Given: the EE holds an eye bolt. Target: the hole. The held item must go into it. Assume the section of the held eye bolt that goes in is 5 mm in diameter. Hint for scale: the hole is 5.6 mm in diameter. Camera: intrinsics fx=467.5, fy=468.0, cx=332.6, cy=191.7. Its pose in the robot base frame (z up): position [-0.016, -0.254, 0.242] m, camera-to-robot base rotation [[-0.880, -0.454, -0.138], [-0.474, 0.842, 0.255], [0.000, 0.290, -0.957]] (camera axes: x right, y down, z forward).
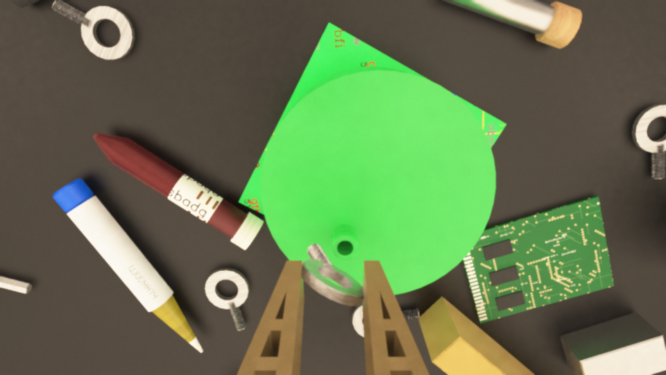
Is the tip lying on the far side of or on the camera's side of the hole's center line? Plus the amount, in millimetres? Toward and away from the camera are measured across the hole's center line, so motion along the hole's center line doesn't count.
0 mm
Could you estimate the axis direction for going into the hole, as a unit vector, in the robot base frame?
[0.00, 0.00, -1.00]
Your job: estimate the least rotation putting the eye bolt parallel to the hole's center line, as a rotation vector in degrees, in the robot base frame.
[-7, 15, 0]
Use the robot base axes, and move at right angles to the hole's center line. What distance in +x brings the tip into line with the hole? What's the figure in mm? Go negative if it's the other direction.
-9
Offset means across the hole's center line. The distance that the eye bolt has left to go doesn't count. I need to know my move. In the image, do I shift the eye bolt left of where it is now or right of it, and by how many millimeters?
Right of it, 10 mm
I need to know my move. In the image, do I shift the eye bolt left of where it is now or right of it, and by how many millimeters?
Right of it, 10 mm
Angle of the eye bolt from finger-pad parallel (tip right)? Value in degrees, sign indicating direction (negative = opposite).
-16
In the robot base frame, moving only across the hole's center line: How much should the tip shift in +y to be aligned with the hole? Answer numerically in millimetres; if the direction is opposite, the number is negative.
-5
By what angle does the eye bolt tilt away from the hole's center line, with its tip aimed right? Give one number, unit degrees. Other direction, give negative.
-16
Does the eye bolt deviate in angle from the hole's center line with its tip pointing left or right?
left
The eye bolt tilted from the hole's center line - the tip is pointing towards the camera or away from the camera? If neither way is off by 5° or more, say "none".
none
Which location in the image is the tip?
(314, 250)
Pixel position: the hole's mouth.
(345, 248)
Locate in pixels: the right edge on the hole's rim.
(353, 248)
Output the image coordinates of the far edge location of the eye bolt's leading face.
(314, 256)
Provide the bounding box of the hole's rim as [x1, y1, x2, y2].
[336, 240, 353, 255]
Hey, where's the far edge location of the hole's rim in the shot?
(344, 255)
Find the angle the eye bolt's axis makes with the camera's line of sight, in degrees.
28
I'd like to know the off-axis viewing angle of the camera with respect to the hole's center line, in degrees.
24
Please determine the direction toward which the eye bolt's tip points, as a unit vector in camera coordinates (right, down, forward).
[-0.28, -0.30, 0.91]
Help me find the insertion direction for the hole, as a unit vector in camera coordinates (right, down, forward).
[0.00, -0.29, 0.96]
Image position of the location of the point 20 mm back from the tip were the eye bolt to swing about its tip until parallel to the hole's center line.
(311, 277)
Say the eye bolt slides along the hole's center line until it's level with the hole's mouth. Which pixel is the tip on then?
(314, 247)
